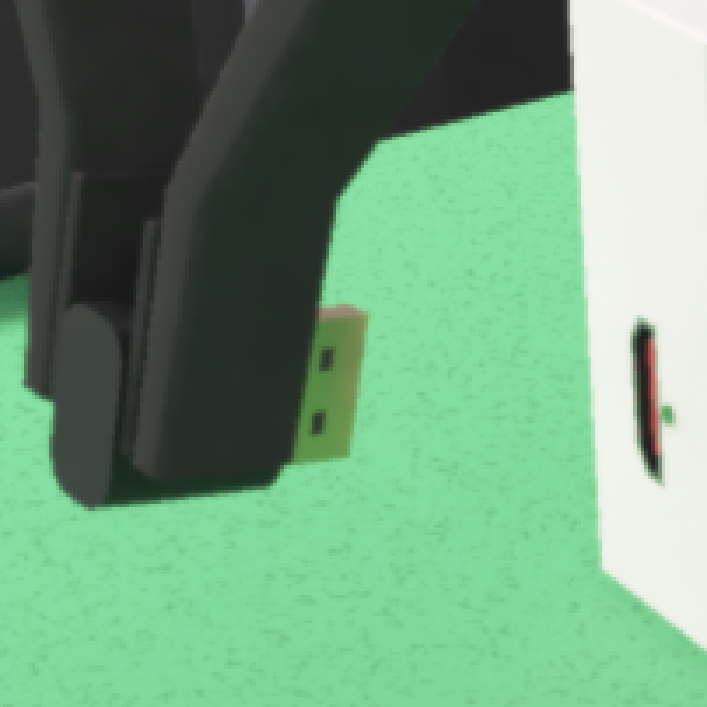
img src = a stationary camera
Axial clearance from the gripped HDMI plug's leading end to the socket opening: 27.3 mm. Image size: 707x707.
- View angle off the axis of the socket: 68.6°
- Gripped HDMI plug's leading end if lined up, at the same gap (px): (369, 448)
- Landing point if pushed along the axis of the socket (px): (624, 330)
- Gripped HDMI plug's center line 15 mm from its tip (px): (206, 393)
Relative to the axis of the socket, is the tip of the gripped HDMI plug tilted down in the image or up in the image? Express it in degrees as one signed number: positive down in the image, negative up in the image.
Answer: 2.5
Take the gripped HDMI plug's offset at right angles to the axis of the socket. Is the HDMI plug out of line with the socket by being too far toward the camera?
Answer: No
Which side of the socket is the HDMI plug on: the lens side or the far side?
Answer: the far side
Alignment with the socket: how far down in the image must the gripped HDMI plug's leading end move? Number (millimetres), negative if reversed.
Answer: 6.6
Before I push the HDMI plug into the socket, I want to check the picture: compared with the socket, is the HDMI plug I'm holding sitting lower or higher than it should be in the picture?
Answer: higher
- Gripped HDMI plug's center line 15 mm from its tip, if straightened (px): (188, 405)
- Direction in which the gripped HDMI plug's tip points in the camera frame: [0.73, -0.17, 0.67]
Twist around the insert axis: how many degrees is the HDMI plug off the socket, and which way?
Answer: 7.9°, clockwise
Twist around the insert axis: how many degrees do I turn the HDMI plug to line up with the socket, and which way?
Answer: 7.9°, counterclockwise
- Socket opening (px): (646, 398)
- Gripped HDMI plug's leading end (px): (347, 377)
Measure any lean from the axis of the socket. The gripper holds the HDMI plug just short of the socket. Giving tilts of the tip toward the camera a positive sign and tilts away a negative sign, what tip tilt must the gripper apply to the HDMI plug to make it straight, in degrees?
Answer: +16.7°
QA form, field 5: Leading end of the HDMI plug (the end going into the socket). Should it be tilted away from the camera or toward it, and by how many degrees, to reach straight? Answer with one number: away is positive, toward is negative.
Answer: -16.7°
